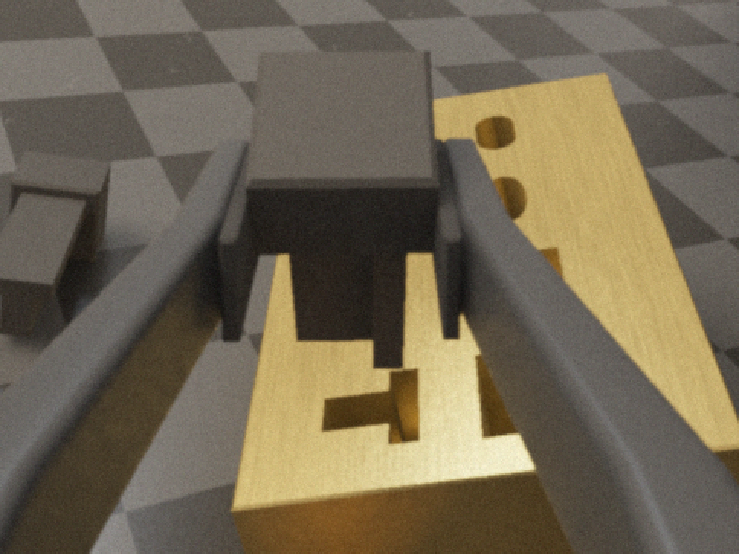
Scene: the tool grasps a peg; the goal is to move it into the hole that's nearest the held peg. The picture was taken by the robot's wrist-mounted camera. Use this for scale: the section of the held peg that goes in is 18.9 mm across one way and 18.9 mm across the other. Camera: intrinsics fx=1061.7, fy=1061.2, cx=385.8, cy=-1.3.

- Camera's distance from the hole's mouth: 22.9 cm
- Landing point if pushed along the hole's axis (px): (381, 447)
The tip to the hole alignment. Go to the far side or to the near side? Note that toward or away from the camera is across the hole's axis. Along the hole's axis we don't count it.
Far side
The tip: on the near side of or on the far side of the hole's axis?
Near side
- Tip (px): (349, 320)
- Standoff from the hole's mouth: 30.8 mm
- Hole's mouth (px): (370, 409)
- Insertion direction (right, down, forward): [0.18, 0.91, 0.38]
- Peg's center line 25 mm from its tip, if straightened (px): (321, 206)
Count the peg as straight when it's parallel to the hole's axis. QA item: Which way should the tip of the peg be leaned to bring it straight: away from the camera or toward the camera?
The tip should be leaned 20.8° toward the camera.
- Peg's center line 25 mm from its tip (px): (347, 238)
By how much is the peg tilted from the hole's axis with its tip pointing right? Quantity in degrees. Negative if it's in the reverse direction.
-6.5
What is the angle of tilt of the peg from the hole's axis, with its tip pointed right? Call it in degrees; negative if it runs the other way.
-6.5
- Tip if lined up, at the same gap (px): (340, 286)
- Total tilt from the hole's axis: 21.7°
